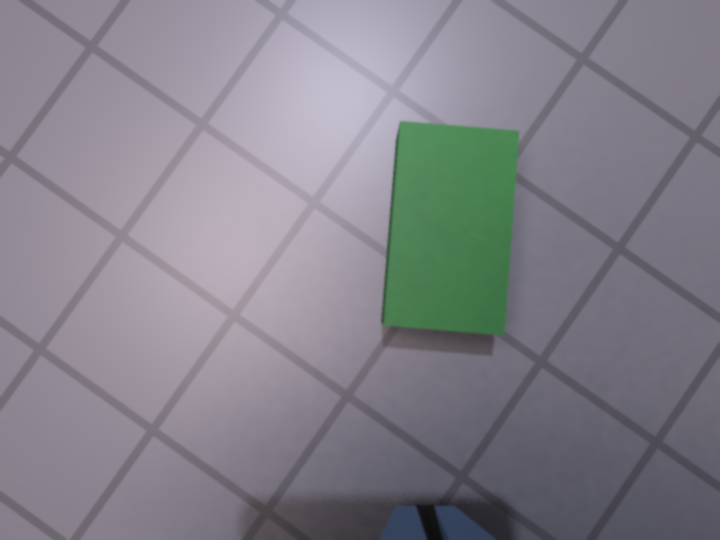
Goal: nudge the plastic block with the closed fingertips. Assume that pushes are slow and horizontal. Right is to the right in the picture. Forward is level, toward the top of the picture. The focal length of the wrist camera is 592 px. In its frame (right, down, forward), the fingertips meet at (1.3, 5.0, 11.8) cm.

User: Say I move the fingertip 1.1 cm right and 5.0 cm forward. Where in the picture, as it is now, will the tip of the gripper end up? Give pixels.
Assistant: (479, 267)

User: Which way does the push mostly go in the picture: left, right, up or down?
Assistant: up

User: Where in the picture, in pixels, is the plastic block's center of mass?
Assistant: (446, 231)

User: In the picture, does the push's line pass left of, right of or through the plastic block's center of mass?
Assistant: Right of it

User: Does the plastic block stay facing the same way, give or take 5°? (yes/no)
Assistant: no
